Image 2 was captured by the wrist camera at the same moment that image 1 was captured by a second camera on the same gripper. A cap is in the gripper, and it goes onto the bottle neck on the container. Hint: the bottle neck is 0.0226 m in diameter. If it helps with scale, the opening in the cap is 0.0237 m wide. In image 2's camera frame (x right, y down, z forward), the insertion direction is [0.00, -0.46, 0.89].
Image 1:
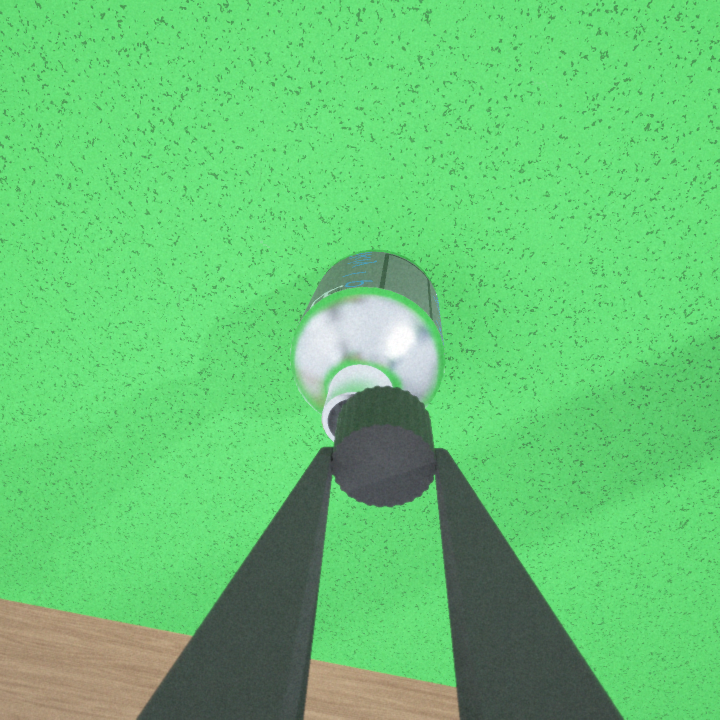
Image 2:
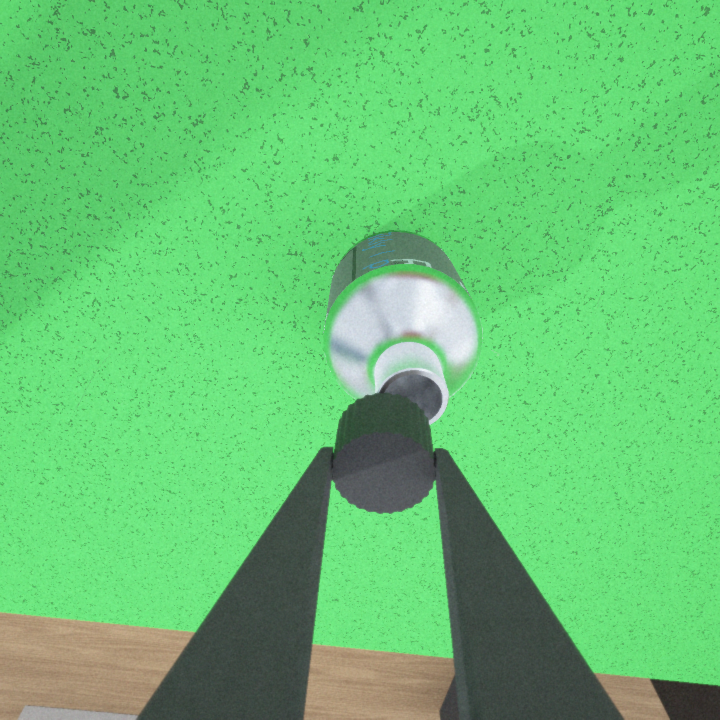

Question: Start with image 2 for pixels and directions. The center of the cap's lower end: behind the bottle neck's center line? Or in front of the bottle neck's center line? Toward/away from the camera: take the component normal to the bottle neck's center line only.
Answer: behind
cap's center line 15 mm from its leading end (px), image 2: (383, 464)
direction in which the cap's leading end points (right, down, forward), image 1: [0.05, -0.46, 0.89]
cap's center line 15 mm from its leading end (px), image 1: (383, 457)
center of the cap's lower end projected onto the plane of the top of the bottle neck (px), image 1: (385, 409)
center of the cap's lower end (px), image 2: (383, 432)
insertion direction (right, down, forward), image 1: [0.09, -0.46, 0.88]
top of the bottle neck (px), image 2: (412, 400)
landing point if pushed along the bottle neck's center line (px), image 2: (382, 415)
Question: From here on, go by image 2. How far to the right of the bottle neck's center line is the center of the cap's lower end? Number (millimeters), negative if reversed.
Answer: -9.8
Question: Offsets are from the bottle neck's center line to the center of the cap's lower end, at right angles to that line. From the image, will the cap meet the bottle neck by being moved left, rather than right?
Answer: No
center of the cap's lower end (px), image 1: (383, 425)
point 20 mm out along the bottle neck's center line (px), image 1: (349, 463)
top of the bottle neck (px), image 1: (356, 423)
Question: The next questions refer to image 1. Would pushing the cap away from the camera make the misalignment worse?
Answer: No
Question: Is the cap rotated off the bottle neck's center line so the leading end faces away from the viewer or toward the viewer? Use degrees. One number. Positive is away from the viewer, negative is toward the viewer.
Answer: 0
